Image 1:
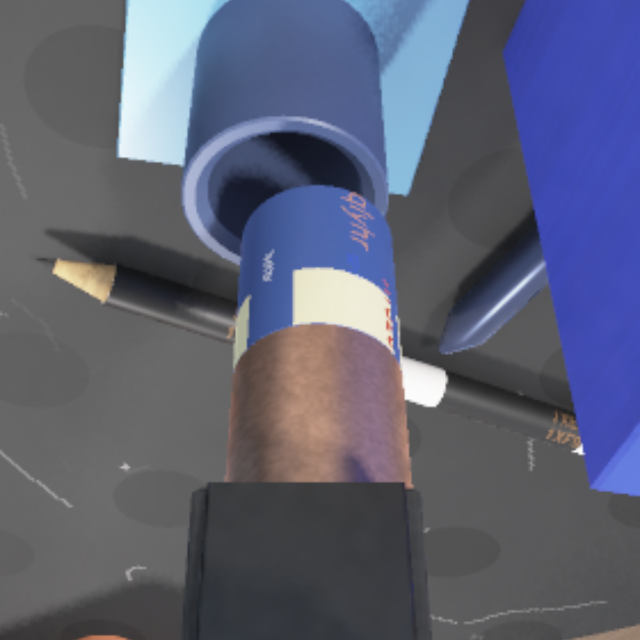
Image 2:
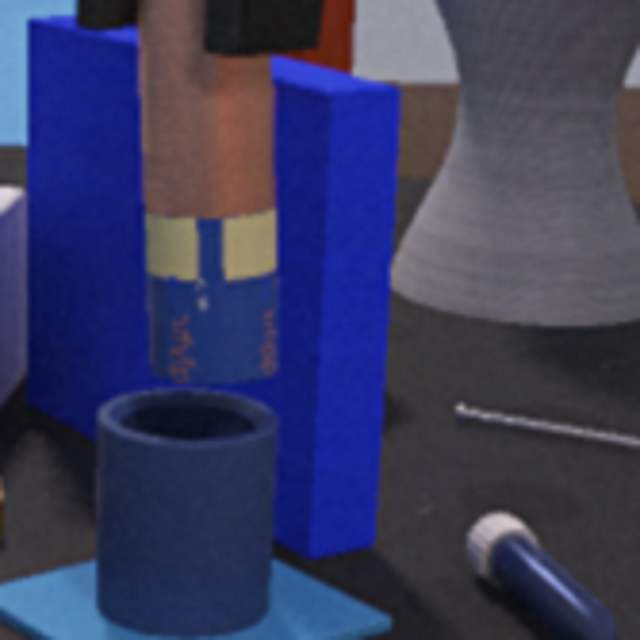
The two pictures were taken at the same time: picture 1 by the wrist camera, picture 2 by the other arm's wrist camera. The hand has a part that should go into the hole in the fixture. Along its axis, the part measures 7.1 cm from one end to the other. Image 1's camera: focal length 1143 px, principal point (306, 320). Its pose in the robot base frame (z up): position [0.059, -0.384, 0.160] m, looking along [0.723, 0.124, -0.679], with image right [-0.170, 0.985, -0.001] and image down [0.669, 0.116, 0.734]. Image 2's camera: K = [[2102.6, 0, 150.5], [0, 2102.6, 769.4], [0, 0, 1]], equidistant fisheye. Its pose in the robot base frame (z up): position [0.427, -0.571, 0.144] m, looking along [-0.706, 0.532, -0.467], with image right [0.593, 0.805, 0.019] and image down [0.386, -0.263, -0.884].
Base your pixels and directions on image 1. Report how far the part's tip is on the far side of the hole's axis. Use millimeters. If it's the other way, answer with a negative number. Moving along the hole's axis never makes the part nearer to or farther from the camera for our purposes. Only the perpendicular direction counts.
1.5
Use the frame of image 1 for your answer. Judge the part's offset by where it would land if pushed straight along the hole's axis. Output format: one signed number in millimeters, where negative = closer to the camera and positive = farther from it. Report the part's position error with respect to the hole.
1.5
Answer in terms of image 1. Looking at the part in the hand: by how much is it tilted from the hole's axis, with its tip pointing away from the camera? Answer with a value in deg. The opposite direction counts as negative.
4
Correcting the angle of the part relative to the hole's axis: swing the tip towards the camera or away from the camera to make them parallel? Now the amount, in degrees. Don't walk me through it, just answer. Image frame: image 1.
Towards, 4°
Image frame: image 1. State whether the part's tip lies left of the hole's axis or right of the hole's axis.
Right
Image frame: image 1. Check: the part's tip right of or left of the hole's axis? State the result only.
Right
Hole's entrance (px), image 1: (284, 201)
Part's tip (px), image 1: (316, 244)
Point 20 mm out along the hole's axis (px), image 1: (282, 303)
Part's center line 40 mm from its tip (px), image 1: (318, 466)
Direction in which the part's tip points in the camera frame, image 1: [0.00, -0.68, 0.73]
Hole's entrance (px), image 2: (187, 415)
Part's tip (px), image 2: (214, 370)
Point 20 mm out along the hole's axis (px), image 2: (190, 298)
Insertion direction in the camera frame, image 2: [-0.02, 0.88, 0.47]
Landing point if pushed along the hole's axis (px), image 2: (213, 411)
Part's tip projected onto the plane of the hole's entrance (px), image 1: (316, 210)
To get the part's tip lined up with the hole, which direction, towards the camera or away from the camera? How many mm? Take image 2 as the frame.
Towards, 2.3 mm
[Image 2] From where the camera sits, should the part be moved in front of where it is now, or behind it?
in front
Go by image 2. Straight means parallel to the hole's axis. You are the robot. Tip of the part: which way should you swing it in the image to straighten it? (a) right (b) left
b
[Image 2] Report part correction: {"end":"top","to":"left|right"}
{"end":"top","to":"right"}
